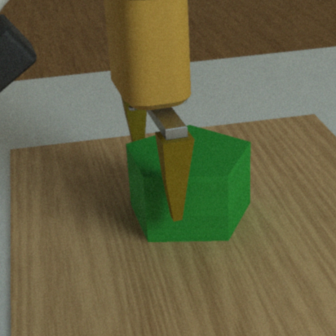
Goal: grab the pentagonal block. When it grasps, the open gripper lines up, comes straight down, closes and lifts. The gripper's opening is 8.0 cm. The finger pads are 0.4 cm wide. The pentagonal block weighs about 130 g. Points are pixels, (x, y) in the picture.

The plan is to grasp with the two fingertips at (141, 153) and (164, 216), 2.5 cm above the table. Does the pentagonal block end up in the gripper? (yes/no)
yes
